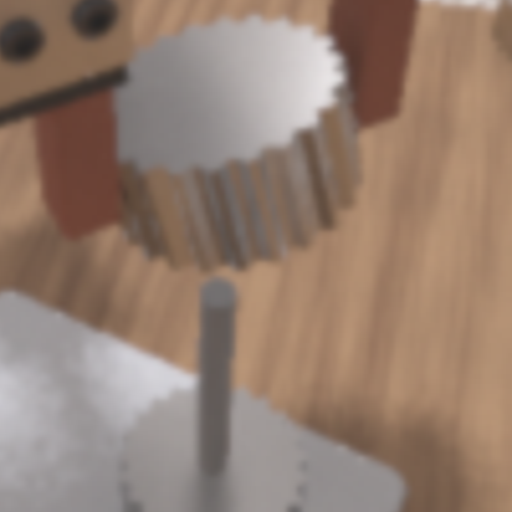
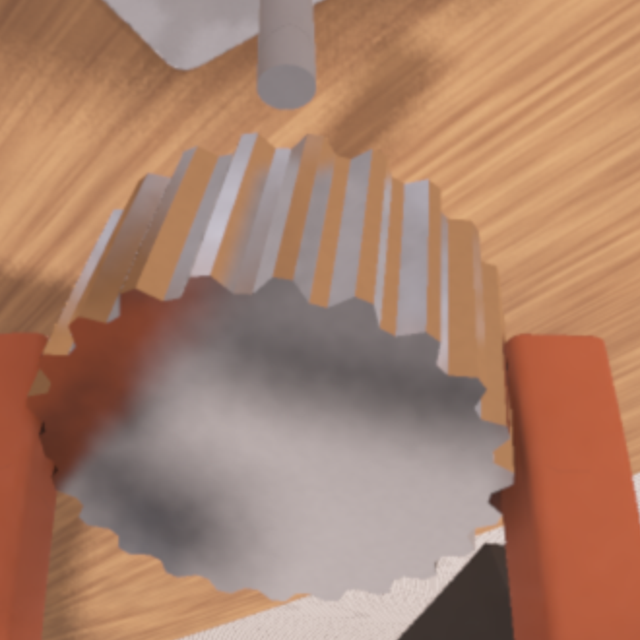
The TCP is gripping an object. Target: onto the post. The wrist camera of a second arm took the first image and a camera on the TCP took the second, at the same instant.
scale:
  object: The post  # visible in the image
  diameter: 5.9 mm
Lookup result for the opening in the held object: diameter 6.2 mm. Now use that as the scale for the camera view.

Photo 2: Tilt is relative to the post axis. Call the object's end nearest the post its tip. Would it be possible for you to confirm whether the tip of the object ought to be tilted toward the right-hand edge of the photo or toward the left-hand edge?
It ought to be tilted toward the left-hand edge.

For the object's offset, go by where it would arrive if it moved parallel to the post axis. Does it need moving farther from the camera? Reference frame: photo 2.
No.

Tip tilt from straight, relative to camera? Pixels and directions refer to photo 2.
13° away from the camera.
